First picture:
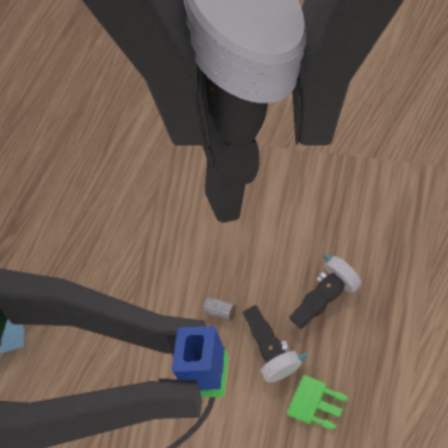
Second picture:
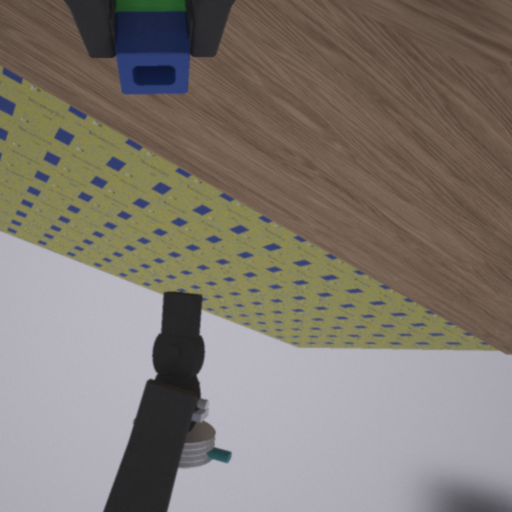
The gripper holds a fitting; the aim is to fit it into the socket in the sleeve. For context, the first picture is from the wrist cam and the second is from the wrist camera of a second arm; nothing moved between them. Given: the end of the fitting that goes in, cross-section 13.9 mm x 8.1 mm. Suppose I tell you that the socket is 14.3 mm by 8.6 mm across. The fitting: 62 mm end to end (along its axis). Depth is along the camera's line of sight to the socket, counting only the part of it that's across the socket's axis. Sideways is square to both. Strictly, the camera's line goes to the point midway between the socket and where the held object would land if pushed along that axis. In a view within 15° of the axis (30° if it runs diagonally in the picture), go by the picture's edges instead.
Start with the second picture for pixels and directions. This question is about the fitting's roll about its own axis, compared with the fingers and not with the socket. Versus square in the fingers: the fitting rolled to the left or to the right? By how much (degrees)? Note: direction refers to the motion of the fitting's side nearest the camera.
left, 20 degrees
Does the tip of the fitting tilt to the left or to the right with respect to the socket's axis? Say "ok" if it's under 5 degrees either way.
right
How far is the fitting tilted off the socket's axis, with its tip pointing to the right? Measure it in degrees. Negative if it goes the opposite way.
+7
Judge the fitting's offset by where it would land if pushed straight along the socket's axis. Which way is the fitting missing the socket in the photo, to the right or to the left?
It's missing it to the right.
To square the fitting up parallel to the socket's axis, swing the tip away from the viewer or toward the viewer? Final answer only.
away
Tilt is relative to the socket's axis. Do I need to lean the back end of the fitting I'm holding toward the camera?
Yes.
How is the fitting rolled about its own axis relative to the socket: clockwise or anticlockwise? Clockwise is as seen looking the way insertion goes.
anticlockwise
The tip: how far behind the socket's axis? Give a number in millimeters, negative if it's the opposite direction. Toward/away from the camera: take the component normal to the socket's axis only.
+30.4
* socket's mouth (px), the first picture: (193, 348)
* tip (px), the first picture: (222, 204)
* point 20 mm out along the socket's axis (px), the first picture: (178, 319)
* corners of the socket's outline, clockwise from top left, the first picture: (186, 335), (204, 334), (201, 361), (182, 362)
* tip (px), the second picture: (183, 293)
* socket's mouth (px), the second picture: (154, 75)
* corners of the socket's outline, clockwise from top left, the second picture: (131, 65), (175, 65), (175, 85), (133, 85)
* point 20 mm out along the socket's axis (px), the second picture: (156, 128)
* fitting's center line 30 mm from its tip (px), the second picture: (177, 371)
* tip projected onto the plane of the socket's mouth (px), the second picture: (173, 132)
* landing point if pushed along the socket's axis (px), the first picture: (262, 332)
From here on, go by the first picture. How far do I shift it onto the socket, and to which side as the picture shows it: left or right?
30.5 mm to the left
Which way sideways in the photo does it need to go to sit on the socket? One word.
left
